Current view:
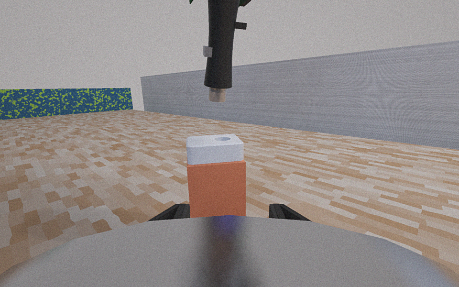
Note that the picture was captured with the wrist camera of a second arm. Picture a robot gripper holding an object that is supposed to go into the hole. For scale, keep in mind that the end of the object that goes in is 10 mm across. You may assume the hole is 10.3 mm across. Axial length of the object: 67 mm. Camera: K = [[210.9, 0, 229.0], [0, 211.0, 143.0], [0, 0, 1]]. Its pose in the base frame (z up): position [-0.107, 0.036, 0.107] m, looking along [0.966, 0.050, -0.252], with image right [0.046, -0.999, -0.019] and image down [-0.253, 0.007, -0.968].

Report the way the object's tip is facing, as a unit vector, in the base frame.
[0.23, 0.12, -0.97]
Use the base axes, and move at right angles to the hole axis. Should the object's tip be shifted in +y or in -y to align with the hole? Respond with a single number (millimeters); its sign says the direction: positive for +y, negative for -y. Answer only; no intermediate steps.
-2.2
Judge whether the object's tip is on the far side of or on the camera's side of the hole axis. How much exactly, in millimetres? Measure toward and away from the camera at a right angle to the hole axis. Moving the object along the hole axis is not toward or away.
Hard to tell from this view: somewhere between 7.0 mm to the camera's side and 5.0 mm to the far side. A closer look or another angle would help.
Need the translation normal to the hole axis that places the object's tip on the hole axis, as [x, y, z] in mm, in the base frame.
[3.9, -2.2, 0.0]
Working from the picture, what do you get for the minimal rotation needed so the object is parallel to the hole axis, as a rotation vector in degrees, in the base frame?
[-7, 13, 0]
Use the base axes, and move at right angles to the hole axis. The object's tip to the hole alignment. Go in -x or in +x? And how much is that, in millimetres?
Hard to tell from this view: probably between 5.0 mm -x and 6.0 mm +x. A closer look or another angle would help.
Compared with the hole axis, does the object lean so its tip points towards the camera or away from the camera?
away
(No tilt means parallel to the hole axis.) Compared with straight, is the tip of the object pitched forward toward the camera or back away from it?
The tip is pitched back away from the camera.
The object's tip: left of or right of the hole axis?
left
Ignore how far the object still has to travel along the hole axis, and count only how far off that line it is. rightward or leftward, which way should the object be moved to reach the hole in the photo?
rightward
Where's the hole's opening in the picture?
(222,138)
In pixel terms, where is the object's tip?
(217,100)
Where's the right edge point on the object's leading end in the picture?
(225,100)
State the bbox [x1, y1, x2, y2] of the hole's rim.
[214, 137, 230, 140]
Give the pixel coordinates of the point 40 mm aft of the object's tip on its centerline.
(222,21)
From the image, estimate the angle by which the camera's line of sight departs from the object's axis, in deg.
73°
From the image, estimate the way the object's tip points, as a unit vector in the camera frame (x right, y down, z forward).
[-0.09, 0.88, 0.47]
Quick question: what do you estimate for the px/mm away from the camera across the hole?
0.4
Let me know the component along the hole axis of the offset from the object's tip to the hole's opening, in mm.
24.4 mm
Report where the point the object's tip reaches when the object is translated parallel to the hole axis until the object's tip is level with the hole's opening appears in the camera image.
(218,140)
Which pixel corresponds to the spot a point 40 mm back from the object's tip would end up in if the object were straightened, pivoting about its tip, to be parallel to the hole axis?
(214,24)
